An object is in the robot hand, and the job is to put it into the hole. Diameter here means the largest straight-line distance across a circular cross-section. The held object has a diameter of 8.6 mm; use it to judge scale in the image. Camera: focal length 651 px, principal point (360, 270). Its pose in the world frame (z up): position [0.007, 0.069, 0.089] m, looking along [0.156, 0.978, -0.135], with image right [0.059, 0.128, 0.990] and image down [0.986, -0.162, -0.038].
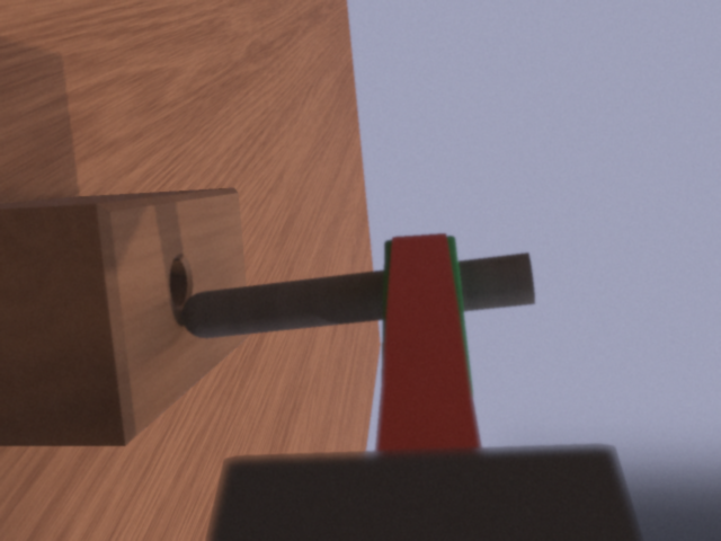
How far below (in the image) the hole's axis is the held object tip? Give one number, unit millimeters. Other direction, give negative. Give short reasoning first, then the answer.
Tip at (184, 317), hole at (181, 282)
Gap along the axis ≈ 0.2 mm
Pushed straight in, it lands at (183, 317)
Its miss has a component of 34.8 px down in the image
Scale that way ≈ 5.49 px/mm
Offset = 34.8 / 5.49 = 6.3 mm
Answer: 6.3
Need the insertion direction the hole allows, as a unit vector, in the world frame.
[0.00, 0.00, -1.00]
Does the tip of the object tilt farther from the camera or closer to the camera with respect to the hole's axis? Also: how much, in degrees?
4° farther
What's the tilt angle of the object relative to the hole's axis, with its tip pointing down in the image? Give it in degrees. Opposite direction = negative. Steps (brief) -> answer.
Tip at (184, 317)
50 mm back along its center line: (459, 286)
If it were straight, that would be at (461, 309)
The difference has a component of 23.0 px up in the image
At about 5.9 px/mm, that's 23.0 / 5.9 = 3.9 mm
Its tail end leans asin(3.9 / 50) = 4° that way, so its tip points down in the image
Answer: 4
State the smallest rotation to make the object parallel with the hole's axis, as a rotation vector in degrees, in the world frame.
[-3, 5, 0]
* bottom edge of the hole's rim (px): (182, 306)
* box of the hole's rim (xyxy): [171, 258, 191, 306]
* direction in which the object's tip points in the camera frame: [-0.97, 0.12, 0.20]
